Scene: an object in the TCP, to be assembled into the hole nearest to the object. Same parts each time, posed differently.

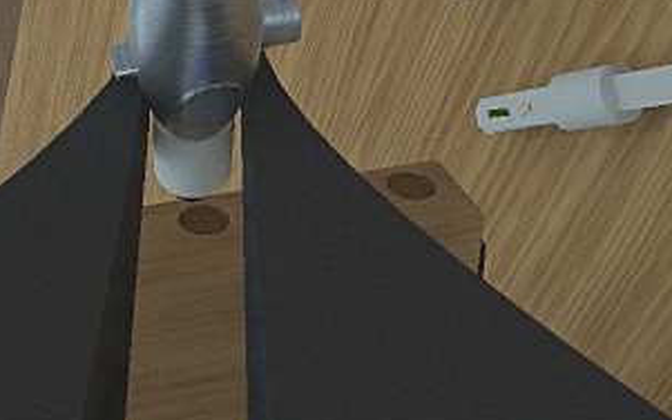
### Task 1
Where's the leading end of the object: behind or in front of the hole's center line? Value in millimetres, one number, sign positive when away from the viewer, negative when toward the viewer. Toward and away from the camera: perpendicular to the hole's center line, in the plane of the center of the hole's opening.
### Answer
-1.1
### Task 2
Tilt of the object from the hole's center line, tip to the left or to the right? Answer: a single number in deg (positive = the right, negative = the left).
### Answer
-1
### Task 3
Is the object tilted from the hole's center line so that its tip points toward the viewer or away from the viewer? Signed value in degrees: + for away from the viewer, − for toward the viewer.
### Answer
25
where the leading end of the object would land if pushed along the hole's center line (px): (191, 222)

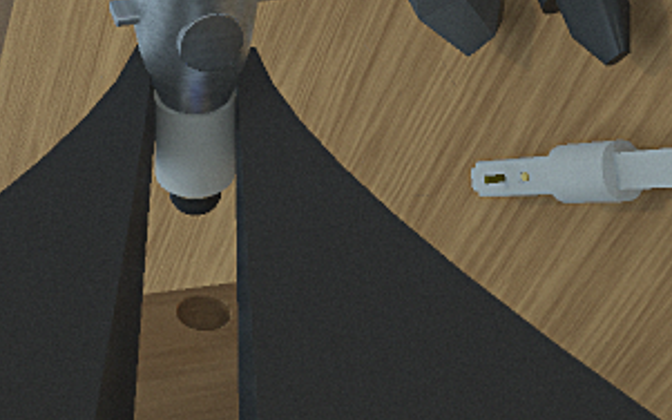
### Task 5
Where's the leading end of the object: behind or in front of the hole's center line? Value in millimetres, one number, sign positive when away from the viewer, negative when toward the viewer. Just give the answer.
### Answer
3.0
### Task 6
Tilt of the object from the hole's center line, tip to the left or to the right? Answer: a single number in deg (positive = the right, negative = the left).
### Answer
4
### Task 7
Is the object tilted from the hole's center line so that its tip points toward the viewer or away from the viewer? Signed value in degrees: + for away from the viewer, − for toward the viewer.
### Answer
4
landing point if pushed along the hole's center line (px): (188, 298)

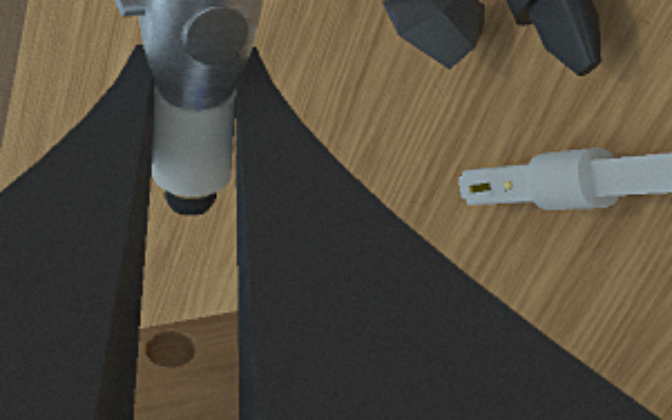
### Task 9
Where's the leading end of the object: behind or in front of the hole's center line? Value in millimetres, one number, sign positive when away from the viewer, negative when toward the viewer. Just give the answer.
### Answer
-2.5
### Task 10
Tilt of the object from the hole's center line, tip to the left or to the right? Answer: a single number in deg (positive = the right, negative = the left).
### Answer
-2
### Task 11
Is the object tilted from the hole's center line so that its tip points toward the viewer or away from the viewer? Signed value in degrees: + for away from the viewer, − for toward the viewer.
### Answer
1
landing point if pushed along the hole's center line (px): (188, 358)

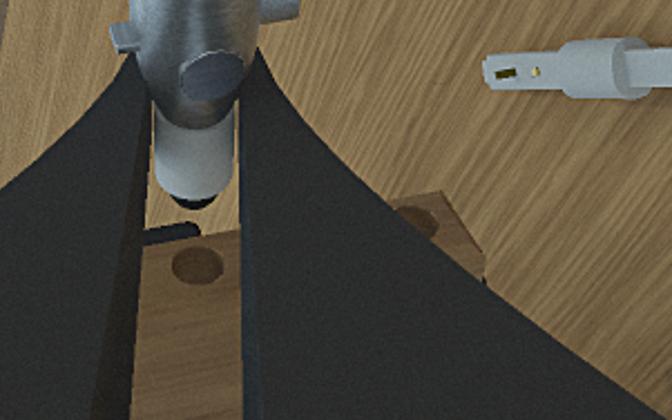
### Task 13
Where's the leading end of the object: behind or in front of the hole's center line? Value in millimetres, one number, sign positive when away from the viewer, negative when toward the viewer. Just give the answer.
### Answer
4.4
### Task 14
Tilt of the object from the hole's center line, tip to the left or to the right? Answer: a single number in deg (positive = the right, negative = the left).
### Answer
0
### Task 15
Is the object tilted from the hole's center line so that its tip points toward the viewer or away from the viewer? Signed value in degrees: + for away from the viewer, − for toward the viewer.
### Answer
8
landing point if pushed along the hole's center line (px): (193, 244)

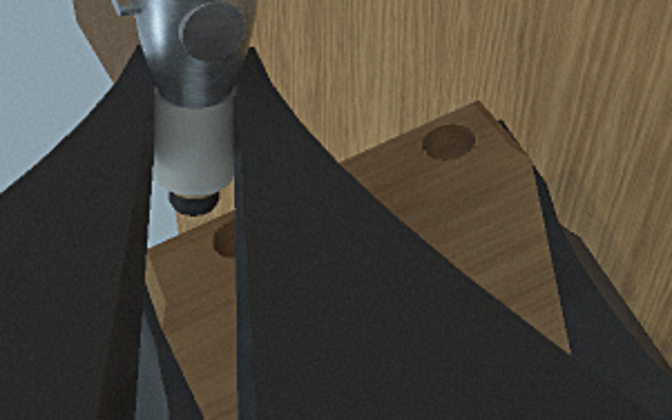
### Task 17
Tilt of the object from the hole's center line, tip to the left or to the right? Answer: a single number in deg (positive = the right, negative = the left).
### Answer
-19
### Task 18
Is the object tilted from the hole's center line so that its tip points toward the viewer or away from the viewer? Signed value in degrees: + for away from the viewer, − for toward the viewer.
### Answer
-4
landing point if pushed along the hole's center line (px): (211, 246)

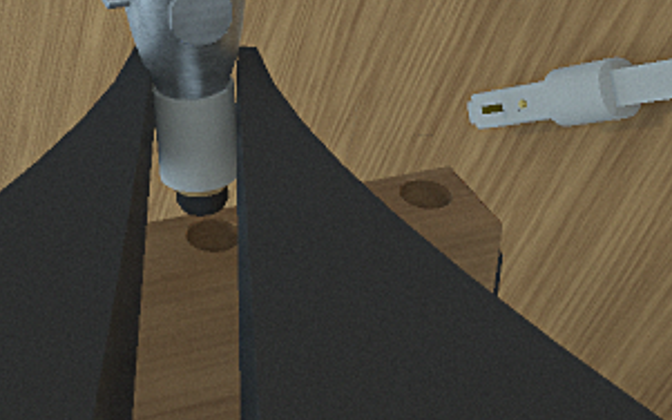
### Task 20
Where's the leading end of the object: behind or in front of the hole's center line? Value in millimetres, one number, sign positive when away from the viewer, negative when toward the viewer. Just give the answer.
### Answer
-2.0
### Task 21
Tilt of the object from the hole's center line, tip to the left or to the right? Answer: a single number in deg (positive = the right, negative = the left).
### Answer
5
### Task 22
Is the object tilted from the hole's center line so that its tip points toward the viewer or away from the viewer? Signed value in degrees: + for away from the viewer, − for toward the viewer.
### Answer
-6
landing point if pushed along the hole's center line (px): (202, 242)

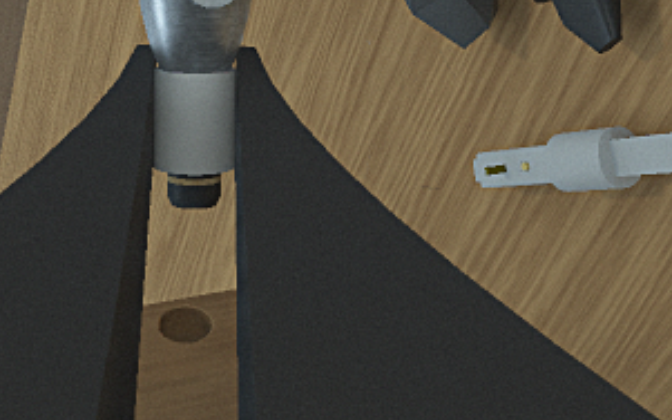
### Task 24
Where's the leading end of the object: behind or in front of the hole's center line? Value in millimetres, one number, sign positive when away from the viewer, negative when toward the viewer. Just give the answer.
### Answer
-3.9
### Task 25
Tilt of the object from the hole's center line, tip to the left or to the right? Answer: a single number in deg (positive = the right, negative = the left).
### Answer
0
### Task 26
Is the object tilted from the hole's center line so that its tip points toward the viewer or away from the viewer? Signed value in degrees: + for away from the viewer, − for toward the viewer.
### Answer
-22
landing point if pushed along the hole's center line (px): (192, 341)

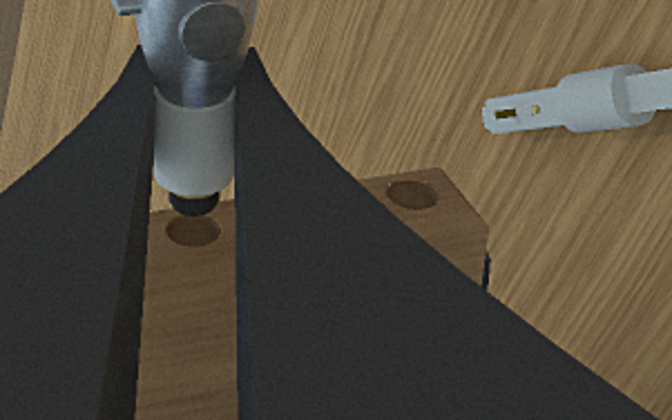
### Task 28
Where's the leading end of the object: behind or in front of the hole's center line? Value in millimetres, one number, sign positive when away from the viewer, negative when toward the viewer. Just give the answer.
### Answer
0.0
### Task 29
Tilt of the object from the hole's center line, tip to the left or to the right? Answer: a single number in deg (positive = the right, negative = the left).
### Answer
0
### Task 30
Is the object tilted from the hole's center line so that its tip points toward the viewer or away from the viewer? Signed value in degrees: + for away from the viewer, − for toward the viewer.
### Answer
0
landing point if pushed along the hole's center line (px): (193, 228)
